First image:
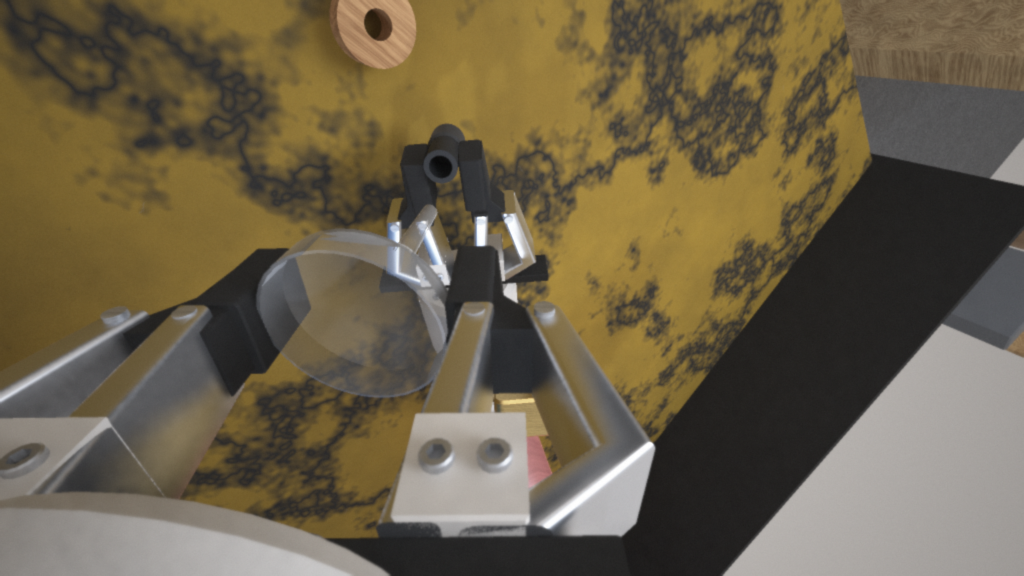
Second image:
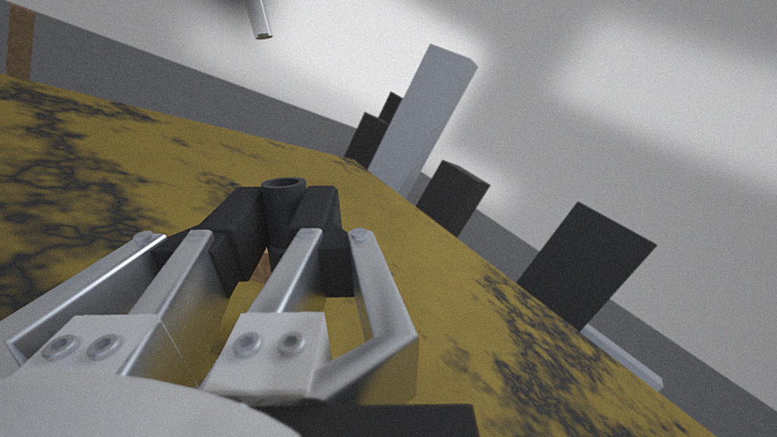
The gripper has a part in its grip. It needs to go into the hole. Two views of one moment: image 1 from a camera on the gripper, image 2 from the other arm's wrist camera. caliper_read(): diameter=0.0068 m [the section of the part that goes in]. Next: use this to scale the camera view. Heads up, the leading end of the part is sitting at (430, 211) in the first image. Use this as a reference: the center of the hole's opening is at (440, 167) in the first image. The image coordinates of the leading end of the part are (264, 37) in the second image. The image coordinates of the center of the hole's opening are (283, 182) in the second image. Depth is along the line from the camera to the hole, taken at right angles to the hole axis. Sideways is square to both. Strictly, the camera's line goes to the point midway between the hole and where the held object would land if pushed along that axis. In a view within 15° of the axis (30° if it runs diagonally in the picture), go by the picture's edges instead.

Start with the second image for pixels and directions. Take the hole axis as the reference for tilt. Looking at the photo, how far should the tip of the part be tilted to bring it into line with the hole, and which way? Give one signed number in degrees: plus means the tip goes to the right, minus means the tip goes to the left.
-8°
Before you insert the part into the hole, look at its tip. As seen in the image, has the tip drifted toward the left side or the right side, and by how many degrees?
The right side, 8 degrees
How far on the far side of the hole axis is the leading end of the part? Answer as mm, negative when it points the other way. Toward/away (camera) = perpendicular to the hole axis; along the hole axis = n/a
-1.1
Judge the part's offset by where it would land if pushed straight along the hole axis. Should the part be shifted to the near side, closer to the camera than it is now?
No
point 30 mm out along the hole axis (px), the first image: (433, 191)
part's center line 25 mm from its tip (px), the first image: (410, 242)
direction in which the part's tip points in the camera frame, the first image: [0.12, -0.58, 0.81]
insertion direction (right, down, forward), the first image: [-0.04, -0.57, 0.82]
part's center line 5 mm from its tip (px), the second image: (259, 19)
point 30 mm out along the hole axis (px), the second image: (271, 96)
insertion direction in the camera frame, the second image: [0.02, 0.93, 0.36]
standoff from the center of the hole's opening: 47.2 mm
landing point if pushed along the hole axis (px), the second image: (284, 182)
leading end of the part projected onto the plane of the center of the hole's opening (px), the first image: (442, 169)
